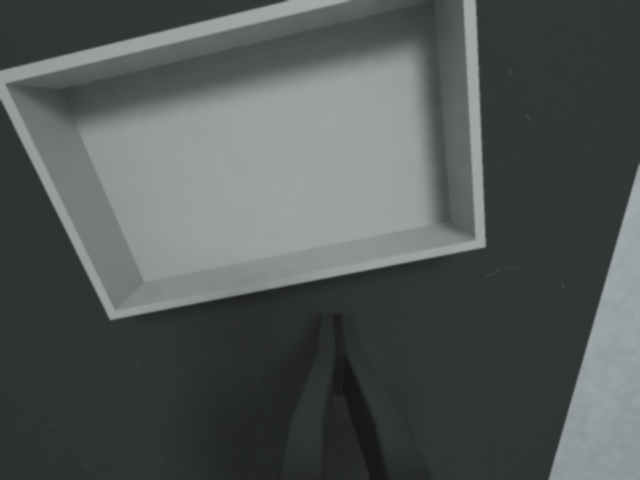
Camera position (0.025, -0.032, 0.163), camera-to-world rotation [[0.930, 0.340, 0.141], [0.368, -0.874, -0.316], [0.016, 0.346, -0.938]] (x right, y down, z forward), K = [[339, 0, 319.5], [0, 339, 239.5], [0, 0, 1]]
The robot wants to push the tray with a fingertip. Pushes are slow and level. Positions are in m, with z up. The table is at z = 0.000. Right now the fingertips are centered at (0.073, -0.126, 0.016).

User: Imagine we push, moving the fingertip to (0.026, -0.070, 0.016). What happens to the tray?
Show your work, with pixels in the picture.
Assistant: The push goes from (335, 332) to (287, 200).
In the picture, it goes mostly up.
The center of mass is at (268, 161).
The push's line passes through the center of mass.
Pushing up, through the center of mass, slides it with almost no turn.
Answer: It slides along with almost no turn.

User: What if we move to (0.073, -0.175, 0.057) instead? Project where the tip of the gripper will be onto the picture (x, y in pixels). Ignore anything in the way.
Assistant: (299, 474)

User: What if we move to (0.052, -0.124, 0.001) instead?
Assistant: (300, 301)

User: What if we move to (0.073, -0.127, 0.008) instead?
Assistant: (334, 325)
